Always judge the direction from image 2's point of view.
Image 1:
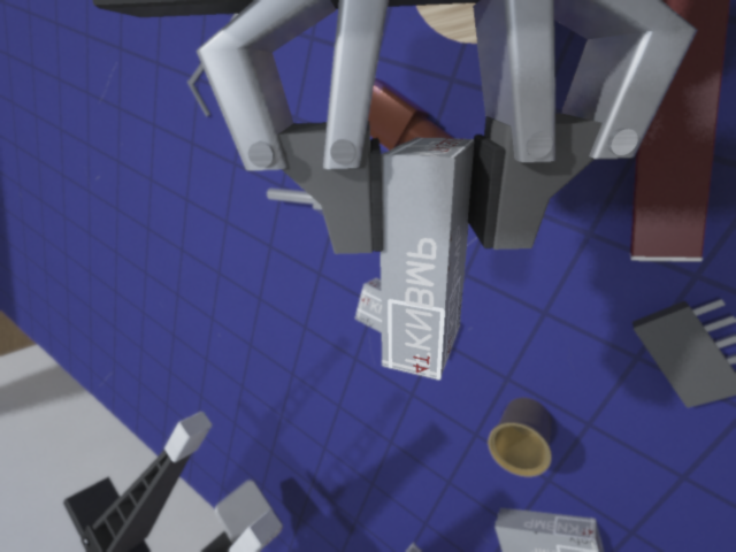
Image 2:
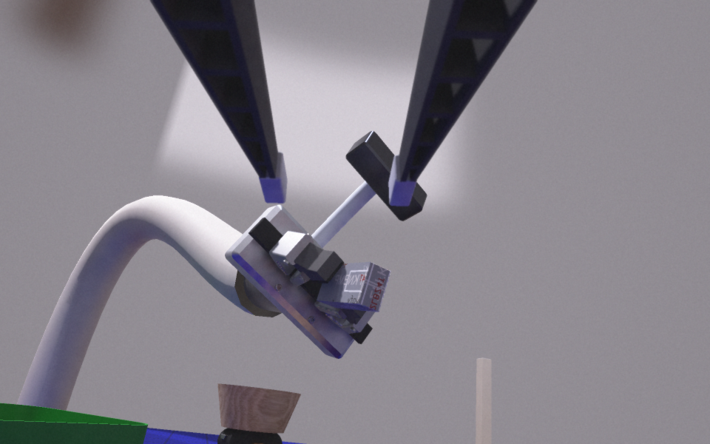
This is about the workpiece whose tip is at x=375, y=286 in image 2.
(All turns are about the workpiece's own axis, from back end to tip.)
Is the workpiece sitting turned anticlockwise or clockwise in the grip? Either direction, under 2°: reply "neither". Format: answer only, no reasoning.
Anticlockwise
